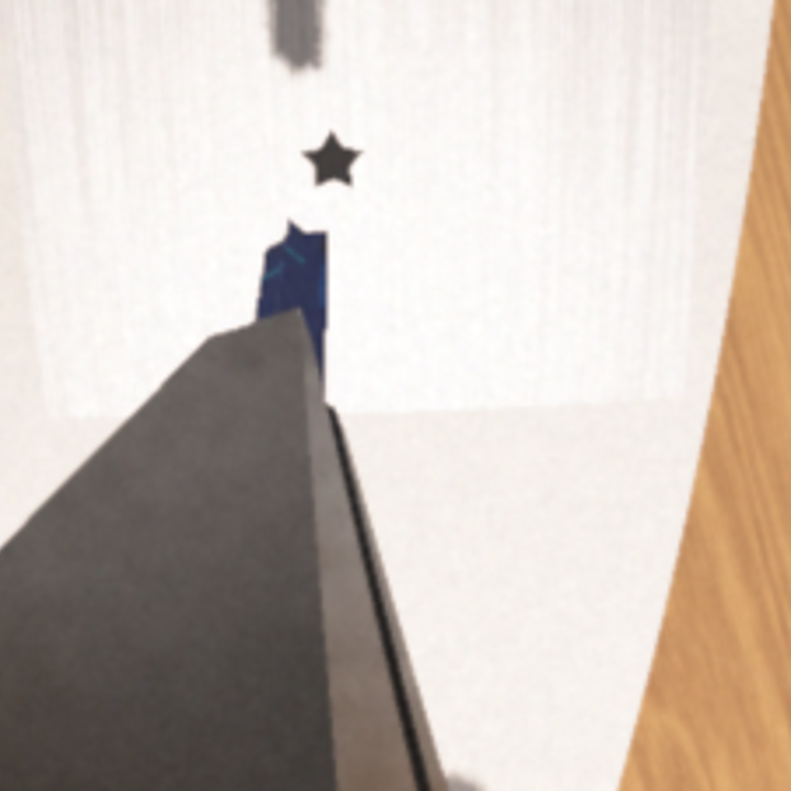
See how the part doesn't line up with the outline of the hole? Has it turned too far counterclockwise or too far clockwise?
counterclockwise

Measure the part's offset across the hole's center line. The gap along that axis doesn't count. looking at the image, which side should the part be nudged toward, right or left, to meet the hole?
right
